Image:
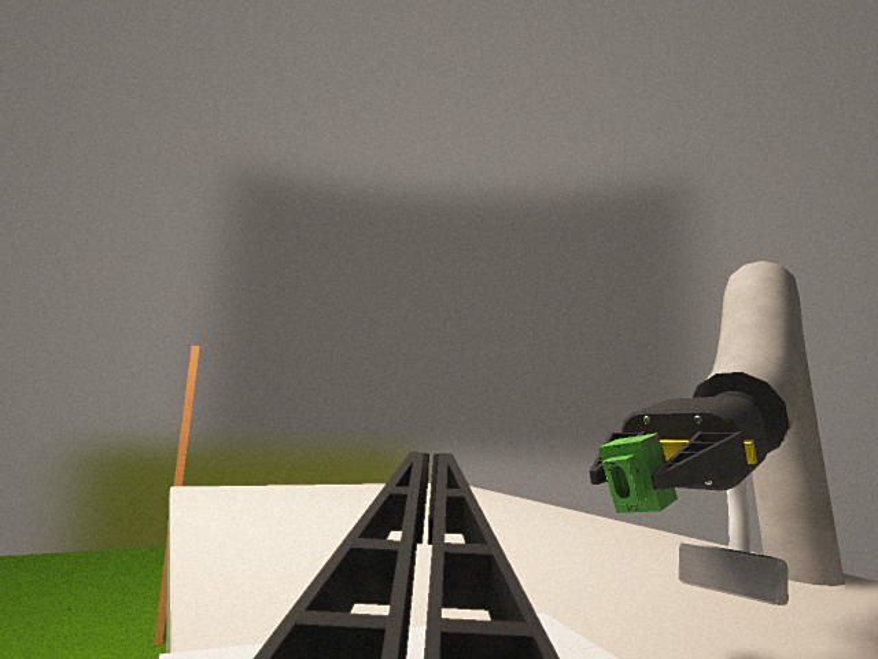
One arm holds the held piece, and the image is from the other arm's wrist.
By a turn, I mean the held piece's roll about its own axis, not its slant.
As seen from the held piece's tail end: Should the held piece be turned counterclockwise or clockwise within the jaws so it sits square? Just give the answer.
counterclockwise

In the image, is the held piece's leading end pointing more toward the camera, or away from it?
toward
